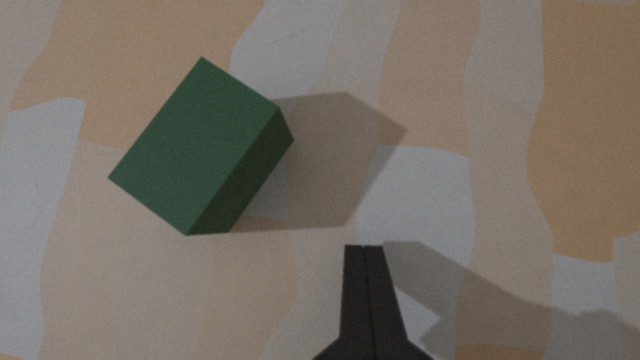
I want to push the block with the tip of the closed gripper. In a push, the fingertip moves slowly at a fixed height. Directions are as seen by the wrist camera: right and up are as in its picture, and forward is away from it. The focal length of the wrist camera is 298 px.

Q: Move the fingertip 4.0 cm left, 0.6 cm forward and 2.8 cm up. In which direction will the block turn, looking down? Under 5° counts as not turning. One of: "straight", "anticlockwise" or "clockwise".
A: straight

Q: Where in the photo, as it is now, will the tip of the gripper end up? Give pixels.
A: [244, 171]

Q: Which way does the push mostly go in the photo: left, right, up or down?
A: left

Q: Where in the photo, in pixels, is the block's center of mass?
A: [216, 155]
